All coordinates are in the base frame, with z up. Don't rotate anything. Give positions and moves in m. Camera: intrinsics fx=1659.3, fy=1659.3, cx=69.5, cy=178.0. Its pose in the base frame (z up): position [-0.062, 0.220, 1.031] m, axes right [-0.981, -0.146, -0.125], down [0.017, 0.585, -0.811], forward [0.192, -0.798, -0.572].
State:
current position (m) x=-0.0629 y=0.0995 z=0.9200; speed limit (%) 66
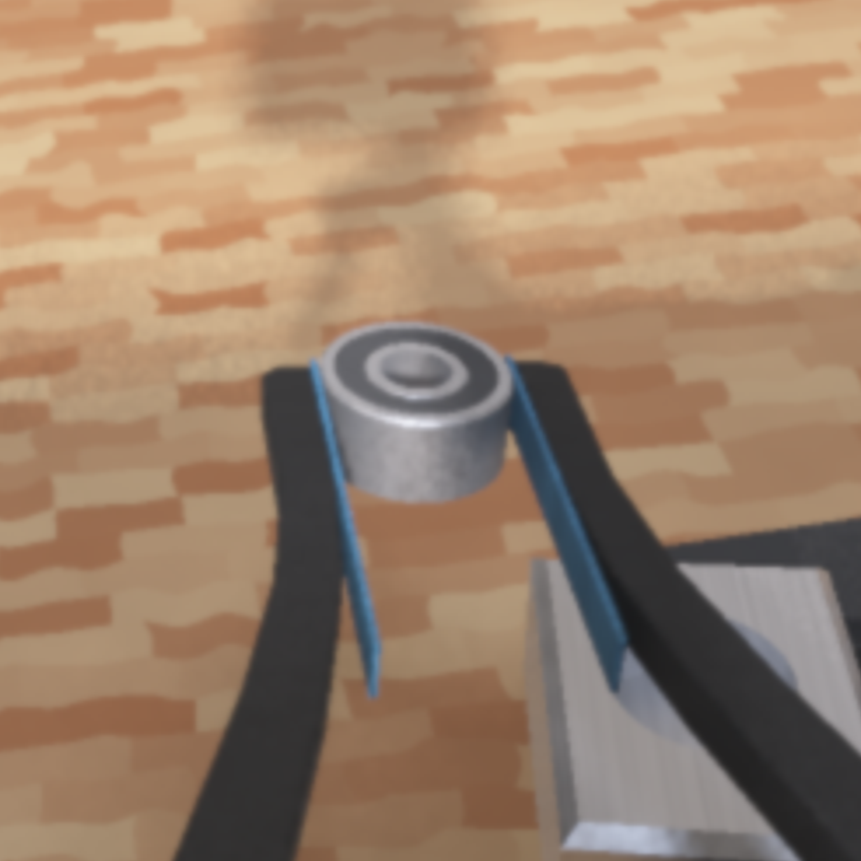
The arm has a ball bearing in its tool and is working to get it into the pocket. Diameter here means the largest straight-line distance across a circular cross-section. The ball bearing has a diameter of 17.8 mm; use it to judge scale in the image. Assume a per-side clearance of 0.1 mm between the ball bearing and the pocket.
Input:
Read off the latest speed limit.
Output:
66%
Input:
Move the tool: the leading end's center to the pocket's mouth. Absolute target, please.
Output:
x=-0.0907 y=0.1052 z=0.8945
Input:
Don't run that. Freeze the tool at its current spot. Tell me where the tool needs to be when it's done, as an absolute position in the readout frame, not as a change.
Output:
x=-0.0629 y=0.0995 z=0.9200
